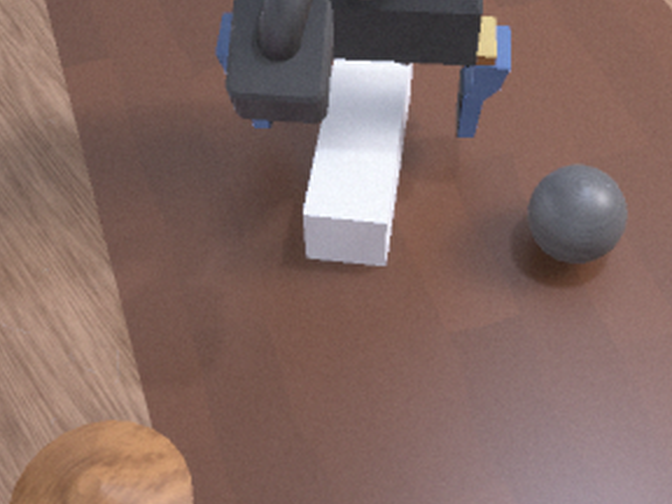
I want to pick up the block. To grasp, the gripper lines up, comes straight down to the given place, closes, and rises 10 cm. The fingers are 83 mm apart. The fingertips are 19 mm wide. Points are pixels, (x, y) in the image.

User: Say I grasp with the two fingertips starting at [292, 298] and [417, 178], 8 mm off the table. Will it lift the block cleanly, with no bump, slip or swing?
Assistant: No.
